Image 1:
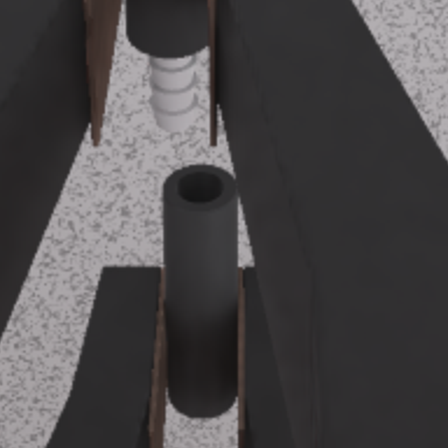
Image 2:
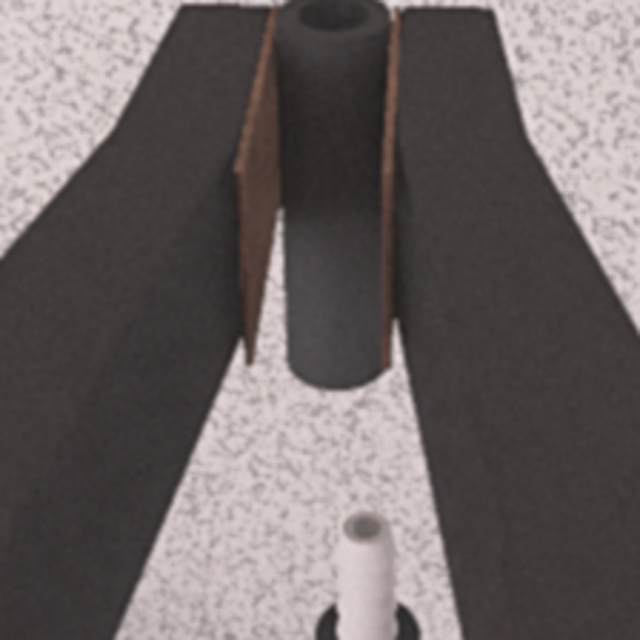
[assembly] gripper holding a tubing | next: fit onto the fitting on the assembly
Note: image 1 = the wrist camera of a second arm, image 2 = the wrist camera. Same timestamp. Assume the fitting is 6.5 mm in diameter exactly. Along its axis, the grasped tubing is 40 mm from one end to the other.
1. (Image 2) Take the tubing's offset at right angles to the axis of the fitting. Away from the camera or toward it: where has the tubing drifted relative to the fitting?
Away from it
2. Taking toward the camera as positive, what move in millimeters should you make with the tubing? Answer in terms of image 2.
6.0 mm
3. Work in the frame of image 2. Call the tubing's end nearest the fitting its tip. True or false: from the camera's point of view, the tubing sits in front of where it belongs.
False
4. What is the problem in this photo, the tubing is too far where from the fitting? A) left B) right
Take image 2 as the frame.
A
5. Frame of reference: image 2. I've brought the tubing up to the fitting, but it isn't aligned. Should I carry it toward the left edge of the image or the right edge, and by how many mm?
The right edge, 2.7 mm
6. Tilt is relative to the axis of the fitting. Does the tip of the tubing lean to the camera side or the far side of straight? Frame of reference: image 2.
It leans to the far side, by 2.6°.
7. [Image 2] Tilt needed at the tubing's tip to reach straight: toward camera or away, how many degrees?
Toward, 2.6°
